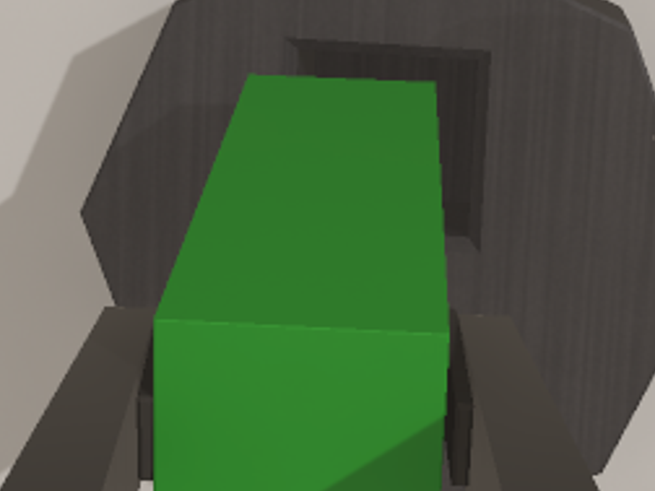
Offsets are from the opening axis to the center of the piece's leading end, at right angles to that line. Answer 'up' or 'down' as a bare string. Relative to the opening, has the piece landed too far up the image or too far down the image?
down

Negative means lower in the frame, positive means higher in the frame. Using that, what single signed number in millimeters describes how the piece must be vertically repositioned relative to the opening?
+0.8 mm

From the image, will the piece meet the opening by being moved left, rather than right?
No

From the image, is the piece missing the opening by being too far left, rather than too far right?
Yes

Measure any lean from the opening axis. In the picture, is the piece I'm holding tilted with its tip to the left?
Yes

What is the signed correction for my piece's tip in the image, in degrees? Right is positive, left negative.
5°

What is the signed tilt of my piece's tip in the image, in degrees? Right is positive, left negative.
-5°

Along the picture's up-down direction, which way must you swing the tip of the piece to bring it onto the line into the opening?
Downward

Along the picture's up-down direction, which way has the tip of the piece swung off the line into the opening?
Upward

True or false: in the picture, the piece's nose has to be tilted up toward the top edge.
False
